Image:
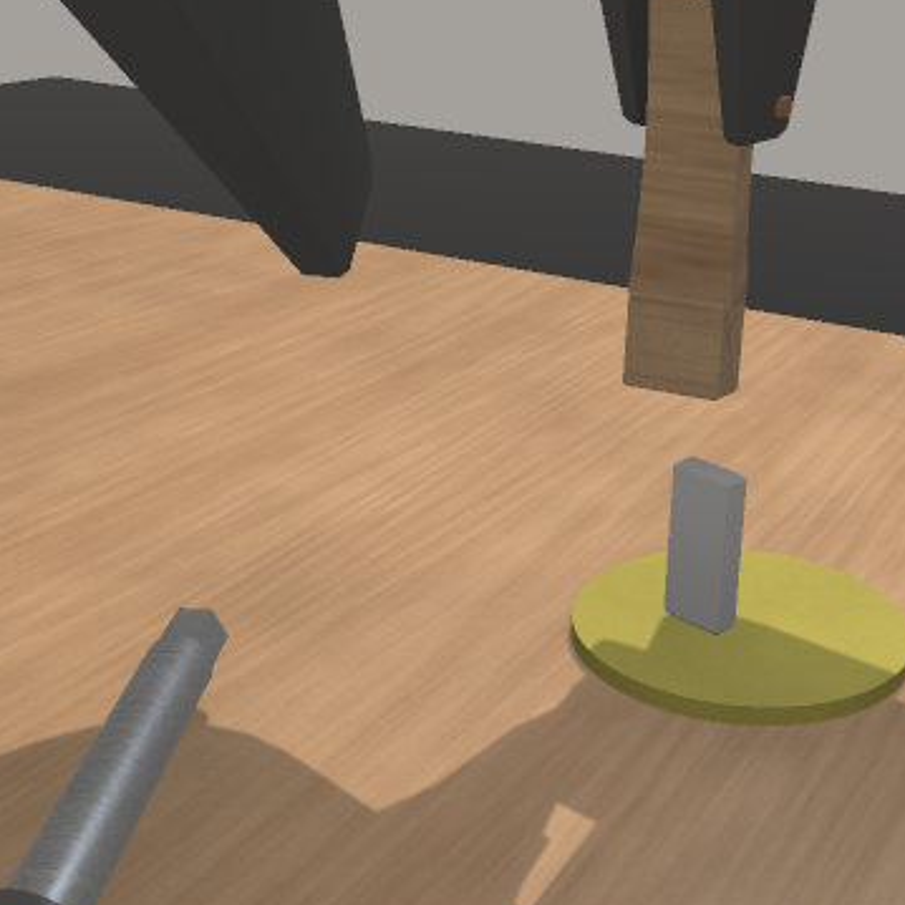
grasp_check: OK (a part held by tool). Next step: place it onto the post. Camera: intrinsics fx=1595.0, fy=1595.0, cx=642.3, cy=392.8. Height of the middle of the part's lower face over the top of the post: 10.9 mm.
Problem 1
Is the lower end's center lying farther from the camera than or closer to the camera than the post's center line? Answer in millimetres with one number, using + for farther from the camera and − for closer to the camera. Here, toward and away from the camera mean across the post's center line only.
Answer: 4.5
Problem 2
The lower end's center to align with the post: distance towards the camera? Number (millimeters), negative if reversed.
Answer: 4.5
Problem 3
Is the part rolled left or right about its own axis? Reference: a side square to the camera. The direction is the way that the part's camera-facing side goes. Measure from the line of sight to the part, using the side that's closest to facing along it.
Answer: left
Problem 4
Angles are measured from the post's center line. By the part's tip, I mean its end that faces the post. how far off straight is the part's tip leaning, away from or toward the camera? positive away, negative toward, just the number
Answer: -5.5°
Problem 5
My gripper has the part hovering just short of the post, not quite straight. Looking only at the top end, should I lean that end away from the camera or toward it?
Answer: Toward the camera.
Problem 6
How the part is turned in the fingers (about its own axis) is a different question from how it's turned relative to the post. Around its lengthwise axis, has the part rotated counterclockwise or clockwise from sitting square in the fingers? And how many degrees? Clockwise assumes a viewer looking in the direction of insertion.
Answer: 17.3° counterclockwise
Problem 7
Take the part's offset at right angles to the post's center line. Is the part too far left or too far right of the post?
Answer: left
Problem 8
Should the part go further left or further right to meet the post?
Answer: right
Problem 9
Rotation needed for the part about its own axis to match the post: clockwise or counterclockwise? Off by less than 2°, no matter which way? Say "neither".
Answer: clockwise
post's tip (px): (710, 466)
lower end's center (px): (680, 388)
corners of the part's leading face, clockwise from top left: (621, 385), (645, 375), (738, 390), (716, 401)
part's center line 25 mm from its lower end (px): (692, 229)
